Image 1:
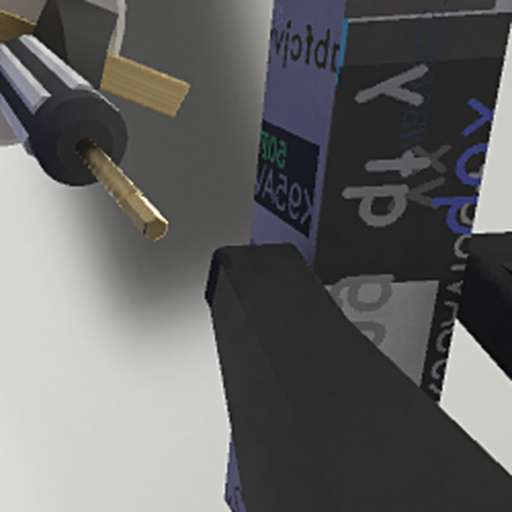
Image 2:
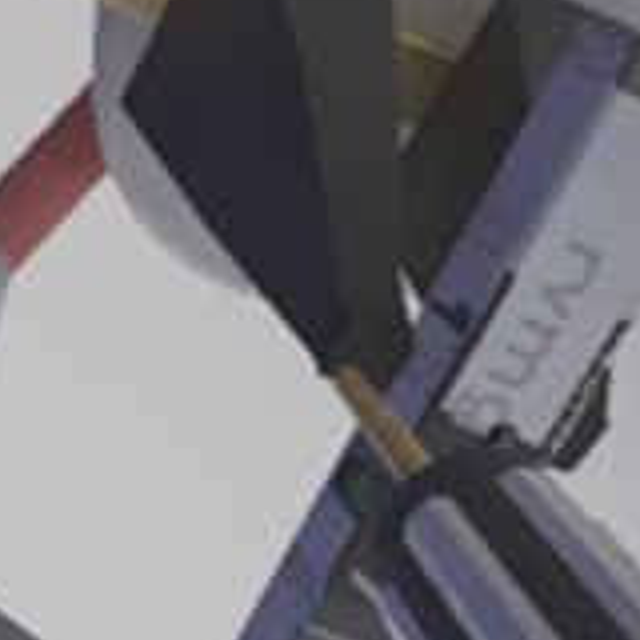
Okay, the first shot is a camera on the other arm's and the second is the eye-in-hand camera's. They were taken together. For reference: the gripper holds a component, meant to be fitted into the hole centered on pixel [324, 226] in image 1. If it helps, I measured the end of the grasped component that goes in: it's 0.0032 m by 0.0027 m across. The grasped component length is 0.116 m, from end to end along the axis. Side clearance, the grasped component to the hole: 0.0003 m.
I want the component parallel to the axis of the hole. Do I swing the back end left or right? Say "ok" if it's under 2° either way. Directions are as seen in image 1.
ok

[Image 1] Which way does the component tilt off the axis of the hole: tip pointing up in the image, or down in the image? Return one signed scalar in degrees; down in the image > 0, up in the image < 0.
+1.6

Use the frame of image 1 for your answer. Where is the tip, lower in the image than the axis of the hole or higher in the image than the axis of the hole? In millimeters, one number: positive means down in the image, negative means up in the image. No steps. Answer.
+1.4

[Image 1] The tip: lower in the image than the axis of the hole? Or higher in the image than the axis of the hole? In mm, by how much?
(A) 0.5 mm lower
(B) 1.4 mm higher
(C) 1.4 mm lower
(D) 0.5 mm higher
C

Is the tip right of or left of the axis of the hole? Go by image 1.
Left

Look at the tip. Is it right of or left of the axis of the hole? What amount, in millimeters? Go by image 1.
18.5 mm left

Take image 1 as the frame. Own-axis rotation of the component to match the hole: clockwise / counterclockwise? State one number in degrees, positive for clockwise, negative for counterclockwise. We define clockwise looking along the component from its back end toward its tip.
+5.9

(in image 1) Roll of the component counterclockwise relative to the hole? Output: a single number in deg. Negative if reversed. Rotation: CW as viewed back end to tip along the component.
+5.9
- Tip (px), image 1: (155, 229)
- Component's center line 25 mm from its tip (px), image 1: (106, 172)
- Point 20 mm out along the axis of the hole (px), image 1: (255, 182)
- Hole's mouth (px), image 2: (501, 439)
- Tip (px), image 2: (347, 381)
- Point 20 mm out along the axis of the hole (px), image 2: (565, 502)
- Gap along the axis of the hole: 2.7 mm
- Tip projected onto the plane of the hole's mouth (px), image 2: (341, 373)
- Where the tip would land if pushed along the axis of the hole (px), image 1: (162, 236)

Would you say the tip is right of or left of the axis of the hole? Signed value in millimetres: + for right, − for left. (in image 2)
-17.4
